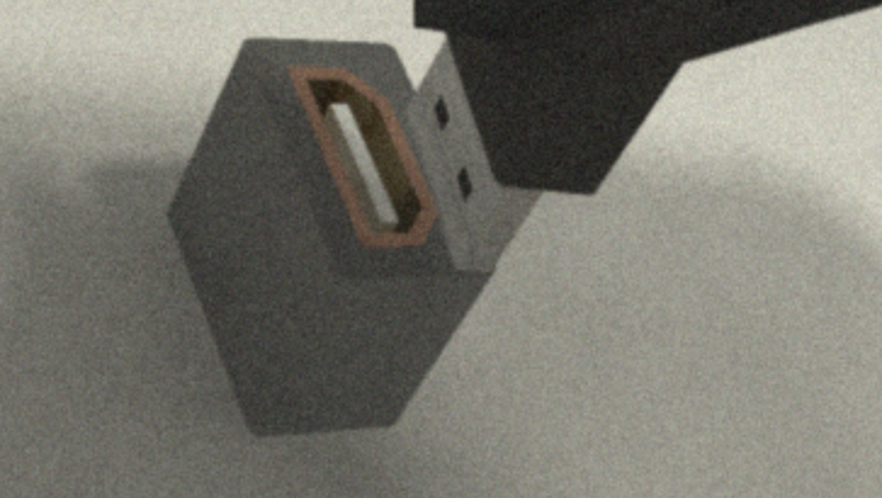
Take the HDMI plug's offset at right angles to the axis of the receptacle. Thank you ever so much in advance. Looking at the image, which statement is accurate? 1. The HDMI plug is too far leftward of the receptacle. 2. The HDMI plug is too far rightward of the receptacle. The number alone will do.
2
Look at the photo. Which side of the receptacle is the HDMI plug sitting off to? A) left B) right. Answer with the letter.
B
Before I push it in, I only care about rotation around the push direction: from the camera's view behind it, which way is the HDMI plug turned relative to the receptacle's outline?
Clockwise
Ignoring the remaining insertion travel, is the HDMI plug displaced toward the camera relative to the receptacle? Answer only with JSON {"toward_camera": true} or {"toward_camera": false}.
{"toward_camera": true}
